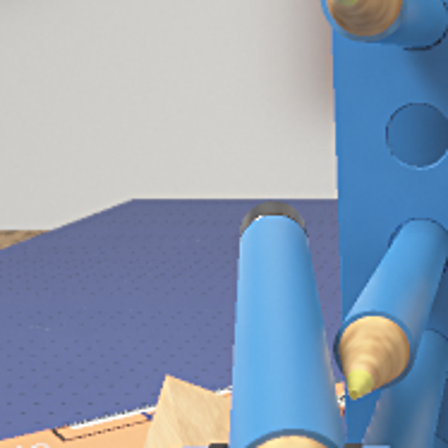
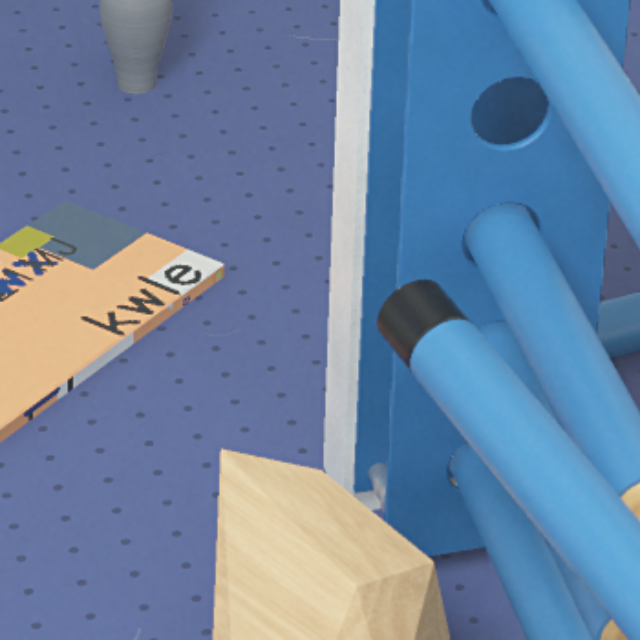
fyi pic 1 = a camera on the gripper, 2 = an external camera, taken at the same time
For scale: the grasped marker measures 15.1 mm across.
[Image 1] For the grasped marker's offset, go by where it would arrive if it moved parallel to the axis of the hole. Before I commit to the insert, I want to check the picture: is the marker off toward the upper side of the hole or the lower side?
It's off toward the lower side in the picture.

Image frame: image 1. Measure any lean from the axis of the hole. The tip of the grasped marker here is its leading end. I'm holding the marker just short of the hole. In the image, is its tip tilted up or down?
Up

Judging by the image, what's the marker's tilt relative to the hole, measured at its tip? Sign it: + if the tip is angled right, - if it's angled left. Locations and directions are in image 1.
-14°

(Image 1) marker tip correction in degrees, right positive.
14

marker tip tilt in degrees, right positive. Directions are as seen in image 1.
-14

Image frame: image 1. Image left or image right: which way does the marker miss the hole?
Image left
